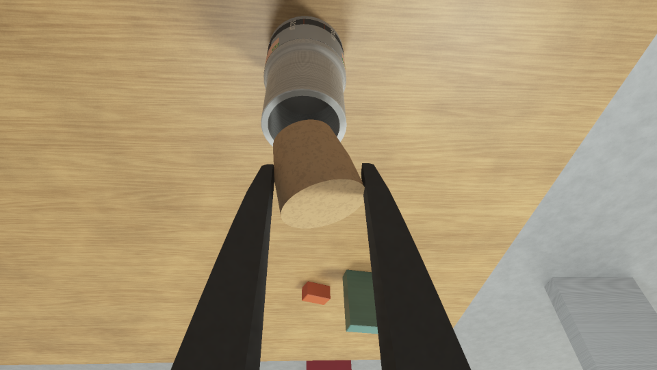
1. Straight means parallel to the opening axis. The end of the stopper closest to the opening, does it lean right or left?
It leans left.
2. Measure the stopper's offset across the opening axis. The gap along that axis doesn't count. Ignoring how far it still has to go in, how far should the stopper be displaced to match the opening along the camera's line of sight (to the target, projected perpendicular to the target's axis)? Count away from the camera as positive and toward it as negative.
+2.3 mm
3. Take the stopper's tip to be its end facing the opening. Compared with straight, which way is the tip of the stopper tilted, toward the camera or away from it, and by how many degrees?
Toward the camera, 10°
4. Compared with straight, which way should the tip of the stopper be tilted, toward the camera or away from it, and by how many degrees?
Away from the camera, 10°
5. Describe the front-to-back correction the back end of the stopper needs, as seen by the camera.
Leaning toward the camera
